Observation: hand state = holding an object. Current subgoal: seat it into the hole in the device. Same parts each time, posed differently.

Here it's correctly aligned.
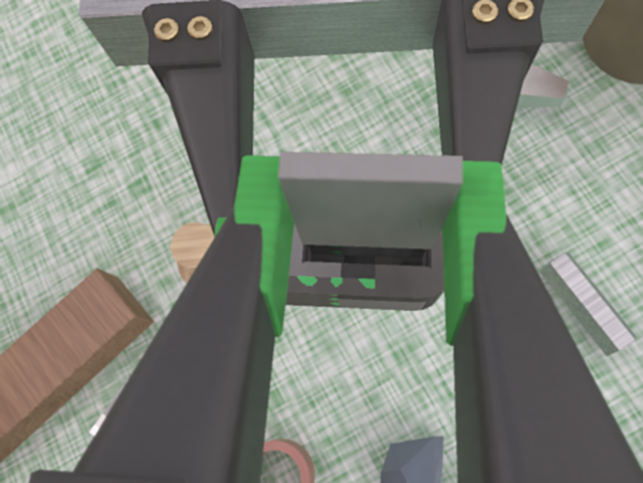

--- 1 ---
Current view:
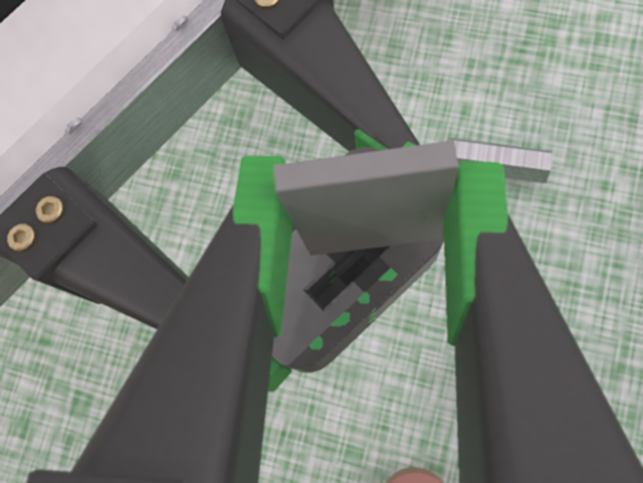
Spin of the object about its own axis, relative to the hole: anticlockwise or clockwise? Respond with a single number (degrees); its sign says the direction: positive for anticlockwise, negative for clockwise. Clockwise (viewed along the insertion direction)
-37
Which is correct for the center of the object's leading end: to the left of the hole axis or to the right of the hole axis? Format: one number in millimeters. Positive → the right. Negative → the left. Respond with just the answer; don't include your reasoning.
2
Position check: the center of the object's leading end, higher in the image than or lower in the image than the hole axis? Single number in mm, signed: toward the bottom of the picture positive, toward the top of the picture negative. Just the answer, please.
-2
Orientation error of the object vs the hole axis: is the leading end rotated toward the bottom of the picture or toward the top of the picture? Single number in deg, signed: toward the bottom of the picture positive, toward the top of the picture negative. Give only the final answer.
0
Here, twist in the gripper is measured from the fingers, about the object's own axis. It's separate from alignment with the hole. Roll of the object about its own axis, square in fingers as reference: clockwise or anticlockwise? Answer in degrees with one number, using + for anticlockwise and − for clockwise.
9
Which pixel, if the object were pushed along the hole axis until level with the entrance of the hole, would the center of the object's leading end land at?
[373, 243]

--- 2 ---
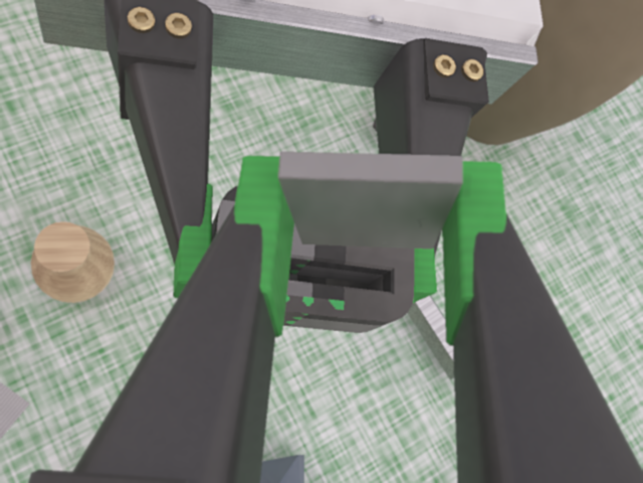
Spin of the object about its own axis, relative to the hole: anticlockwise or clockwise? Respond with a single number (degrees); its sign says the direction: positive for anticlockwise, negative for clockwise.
0
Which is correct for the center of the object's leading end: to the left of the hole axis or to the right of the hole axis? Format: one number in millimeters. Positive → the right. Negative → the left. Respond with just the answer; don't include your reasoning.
0
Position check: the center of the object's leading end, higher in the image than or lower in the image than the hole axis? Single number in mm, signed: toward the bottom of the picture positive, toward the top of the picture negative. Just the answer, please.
-3
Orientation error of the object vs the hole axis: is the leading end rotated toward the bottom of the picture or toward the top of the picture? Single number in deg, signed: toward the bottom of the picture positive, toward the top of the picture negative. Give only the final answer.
-2
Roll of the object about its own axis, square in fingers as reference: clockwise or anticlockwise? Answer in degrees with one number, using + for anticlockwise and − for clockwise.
0
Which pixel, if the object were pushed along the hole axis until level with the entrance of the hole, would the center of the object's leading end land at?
[338, 260]

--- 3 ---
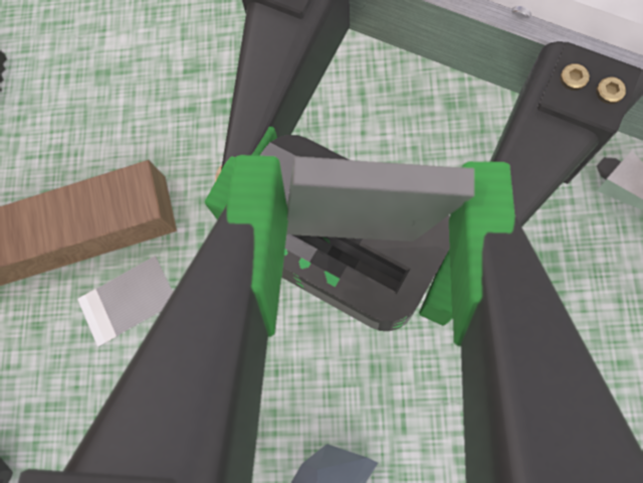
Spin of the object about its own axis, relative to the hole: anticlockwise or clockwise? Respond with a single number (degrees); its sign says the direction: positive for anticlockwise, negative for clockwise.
28
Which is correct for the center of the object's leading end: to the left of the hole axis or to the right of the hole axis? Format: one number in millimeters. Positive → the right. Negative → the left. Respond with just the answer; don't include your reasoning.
1
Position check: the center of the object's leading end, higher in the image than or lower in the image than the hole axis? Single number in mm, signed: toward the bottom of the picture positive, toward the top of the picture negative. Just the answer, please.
-2
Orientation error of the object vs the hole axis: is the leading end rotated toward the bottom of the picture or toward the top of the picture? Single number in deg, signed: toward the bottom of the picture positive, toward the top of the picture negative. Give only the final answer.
-5
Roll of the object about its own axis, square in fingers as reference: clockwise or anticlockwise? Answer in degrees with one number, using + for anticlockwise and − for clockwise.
0
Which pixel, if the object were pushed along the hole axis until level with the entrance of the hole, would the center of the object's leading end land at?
[350, 240]

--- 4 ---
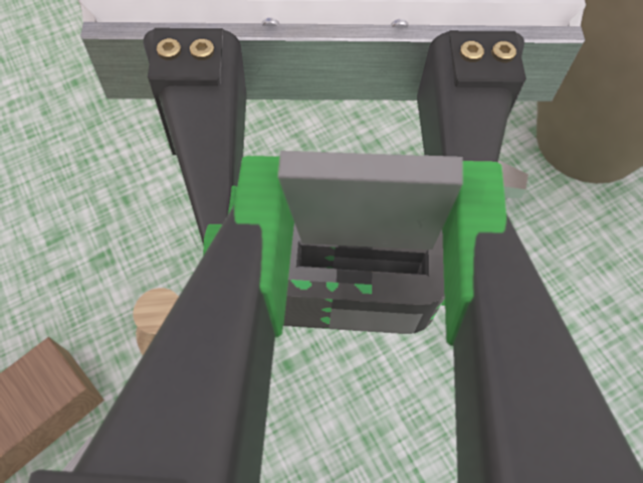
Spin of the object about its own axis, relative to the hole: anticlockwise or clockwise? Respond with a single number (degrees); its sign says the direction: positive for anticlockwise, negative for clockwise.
-1
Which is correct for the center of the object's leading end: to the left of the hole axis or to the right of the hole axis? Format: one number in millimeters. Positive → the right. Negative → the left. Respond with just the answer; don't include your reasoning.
0
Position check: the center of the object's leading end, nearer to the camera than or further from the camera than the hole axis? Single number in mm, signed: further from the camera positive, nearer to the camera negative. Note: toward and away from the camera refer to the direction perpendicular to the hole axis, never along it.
0
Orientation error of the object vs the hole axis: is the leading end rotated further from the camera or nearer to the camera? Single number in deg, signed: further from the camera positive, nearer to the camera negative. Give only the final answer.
14
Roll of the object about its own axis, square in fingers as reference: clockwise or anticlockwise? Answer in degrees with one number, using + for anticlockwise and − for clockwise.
-1
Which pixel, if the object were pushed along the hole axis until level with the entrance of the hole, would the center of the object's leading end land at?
[362, 257]

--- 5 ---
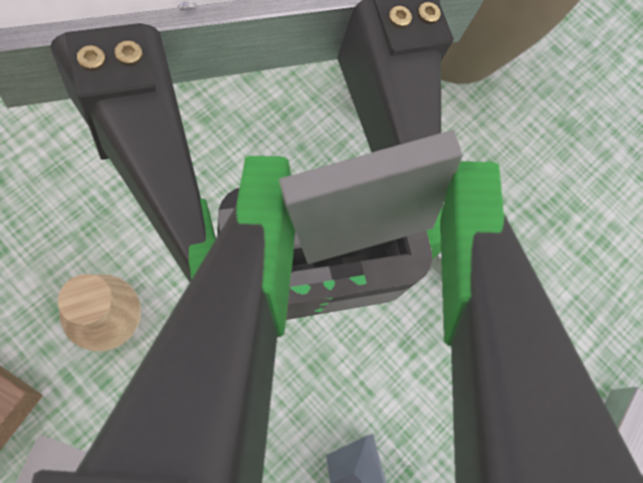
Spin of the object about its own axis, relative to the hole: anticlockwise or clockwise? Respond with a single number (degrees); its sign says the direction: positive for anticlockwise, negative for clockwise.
4
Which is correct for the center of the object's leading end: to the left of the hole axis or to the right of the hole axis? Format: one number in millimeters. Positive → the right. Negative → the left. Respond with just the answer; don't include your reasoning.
0
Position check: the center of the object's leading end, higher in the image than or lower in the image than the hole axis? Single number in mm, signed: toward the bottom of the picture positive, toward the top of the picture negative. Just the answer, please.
2
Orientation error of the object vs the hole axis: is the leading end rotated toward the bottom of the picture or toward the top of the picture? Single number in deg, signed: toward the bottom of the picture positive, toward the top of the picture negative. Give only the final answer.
-4
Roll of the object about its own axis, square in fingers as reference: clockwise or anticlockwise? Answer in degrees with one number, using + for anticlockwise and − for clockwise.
19
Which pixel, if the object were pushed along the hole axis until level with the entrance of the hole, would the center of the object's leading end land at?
[350, 259]

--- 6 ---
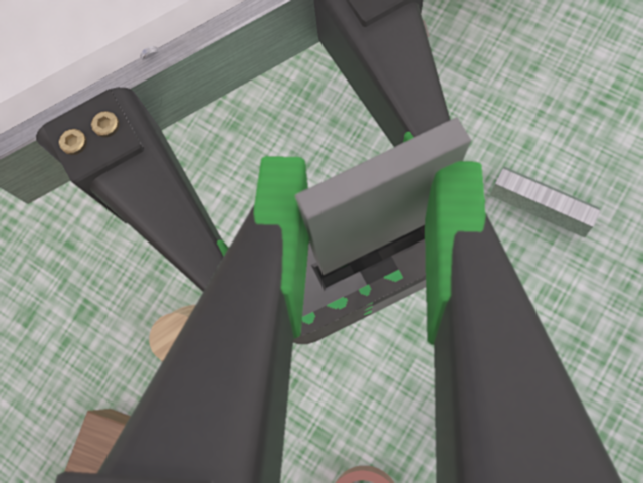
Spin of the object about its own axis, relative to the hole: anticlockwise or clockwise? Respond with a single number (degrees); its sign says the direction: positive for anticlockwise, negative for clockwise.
0
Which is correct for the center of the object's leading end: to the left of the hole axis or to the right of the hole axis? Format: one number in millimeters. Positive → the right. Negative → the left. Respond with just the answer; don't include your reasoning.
0
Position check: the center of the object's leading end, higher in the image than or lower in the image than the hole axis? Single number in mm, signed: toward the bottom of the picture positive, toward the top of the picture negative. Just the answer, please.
0
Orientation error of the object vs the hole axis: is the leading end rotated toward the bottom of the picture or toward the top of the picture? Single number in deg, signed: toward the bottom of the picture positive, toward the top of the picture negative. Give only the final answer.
0
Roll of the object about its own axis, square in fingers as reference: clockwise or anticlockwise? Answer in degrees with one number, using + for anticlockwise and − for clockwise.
29
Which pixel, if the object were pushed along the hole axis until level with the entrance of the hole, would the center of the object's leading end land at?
[375, 248]

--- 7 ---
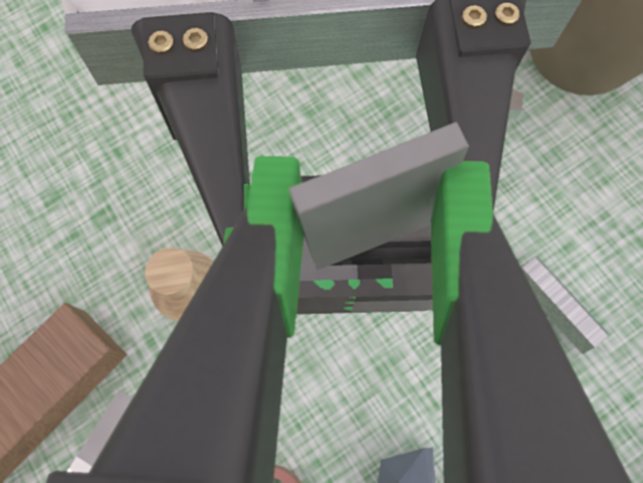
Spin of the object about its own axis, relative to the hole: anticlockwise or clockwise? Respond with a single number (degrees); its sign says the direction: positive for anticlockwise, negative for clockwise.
20
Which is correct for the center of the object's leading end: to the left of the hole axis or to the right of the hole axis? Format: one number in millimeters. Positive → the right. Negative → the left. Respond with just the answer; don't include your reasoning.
-3
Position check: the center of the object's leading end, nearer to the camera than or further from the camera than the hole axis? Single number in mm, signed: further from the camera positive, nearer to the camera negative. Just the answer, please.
-2
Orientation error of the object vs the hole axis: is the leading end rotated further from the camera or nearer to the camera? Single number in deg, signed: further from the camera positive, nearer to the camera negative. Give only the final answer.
4
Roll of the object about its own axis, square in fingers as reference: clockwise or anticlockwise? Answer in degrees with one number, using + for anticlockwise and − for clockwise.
25
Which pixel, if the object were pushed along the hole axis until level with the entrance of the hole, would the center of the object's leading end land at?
[367, 255]
